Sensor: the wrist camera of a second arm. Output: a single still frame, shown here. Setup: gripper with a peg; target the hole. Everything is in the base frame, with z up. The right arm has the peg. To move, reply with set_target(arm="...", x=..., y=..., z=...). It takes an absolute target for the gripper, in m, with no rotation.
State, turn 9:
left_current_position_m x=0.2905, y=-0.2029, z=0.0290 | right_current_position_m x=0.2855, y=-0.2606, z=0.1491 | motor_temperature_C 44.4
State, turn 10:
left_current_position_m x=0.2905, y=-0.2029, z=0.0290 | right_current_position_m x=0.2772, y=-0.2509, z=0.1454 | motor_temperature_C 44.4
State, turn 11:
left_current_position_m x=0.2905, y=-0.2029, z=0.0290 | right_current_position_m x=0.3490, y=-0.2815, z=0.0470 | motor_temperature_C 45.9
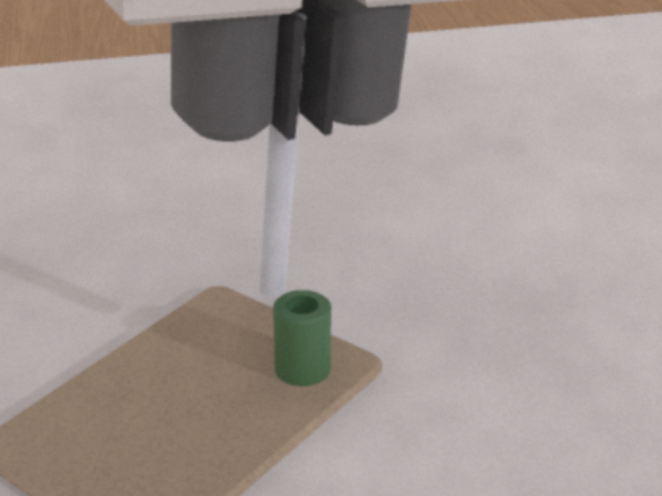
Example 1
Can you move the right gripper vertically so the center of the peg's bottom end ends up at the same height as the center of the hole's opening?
set_target(arm="right", x=0.3490, y=-0.2815, z=0.0457)
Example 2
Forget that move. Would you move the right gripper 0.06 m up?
set_target(arm="right", x=0.3490, y=-0.2815, z=0.1070)
